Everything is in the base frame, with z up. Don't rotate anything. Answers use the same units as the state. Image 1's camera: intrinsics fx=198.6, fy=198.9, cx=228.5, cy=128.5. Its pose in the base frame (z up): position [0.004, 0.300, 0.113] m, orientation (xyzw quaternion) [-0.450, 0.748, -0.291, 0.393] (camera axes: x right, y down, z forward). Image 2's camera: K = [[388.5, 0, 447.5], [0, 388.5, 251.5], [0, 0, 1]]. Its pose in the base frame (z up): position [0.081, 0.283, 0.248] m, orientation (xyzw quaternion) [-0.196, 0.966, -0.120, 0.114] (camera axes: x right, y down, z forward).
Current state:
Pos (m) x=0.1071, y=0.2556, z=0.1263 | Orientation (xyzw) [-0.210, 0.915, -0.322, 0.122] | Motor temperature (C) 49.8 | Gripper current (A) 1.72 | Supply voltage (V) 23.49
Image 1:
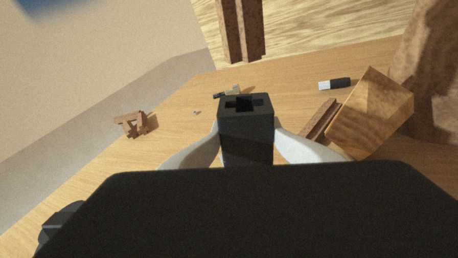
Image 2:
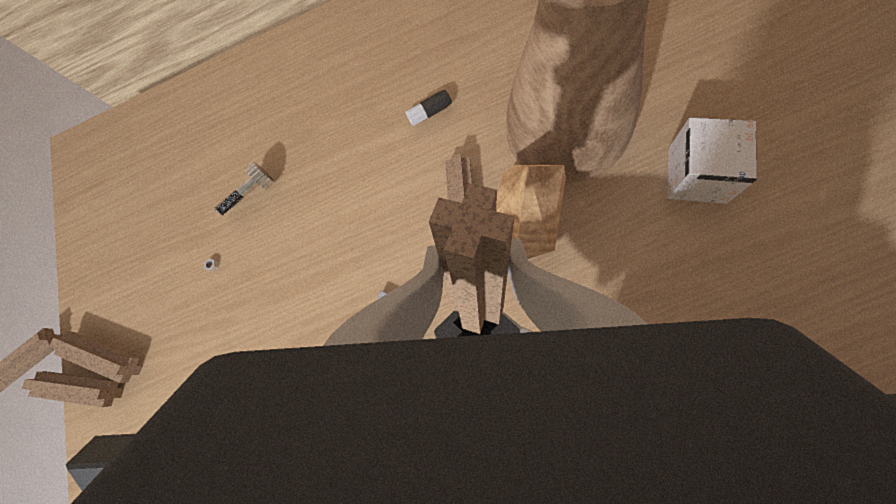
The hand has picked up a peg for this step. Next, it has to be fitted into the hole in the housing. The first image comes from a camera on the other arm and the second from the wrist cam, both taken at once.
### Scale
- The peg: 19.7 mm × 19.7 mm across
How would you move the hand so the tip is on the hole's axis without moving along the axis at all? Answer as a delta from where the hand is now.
x=-0.0007, y=0.0023, z=0.0005

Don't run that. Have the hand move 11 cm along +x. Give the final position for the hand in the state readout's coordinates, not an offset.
x=0.2171, y=0.2556, z=0.1263
